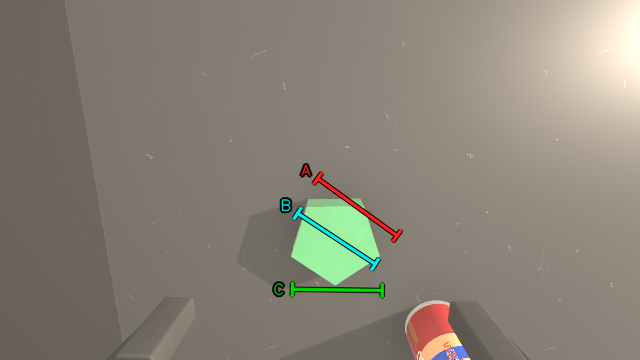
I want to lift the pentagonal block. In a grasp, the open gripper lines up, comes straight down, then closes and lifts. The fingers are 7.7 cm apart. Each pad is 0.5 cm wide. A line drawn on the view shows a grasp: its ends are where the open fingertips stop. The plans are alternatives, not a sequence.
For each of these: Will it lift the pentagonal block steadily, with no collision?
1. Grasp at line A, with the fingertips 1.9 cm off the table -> No
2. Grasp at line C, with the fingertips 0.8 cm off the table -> No
